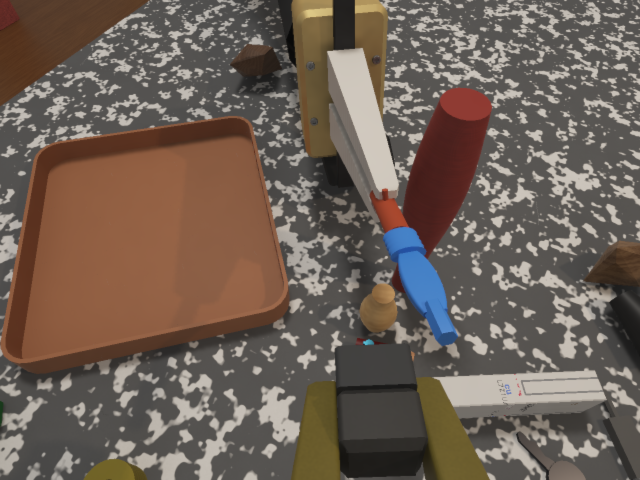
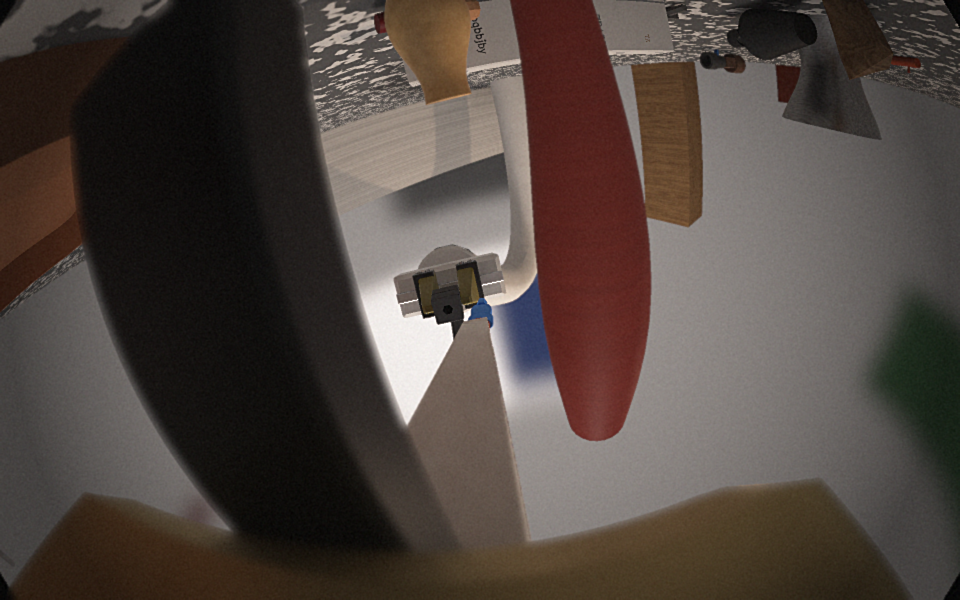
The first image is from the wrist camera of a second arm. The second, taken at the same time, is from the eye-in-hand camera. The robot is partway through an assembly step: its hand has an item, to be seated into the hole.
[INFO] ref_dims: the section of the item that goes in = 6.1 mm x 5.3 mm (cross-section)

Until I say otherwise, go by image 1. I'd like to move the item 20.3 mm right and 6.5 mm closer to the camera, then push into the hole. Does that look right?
Not yet. That move goes the wrong way. Tilt the item's back end 7 degrees right and 6 degrees closer to the camera, pivoting on its tip. Turn it 5 degrees counterclockwise, as seen from its back end. Shift the item 20.3 mm left and 6.5 mm closer to the camera. Then guide it straight in.
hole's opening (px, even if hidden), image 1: [370, 363]
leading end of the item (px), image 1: [447, 338]
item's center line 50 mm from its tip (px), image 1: [398, 234]
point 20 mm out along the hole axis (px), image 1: [363, 301]
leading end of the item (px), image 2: [482, 302]
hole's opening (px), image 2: [447, 309]
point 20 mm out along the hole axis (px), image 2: [448, 321]
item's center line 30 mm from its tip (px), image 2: [480, 314]
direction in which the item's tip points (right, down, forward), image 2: [0.03, -0.20, 0.98]
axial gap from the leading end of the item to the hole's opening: 7.9 mm
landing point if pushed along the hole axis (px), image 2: [480, 298]
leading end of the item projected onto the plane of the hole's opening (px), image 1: [454, 365]

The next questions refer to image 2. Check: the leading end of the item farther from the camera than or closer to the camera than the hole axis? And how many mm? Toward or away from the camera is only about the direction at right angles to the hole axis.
closer, 3.6 mm

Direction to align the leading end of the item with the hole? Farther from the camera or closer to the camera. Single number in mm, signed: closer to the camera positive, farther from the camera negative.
-3.6

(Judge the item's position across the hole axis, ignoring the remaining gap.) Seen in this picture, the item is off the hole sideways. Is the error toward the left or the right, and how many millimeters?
Toward the right, 21.0 mm
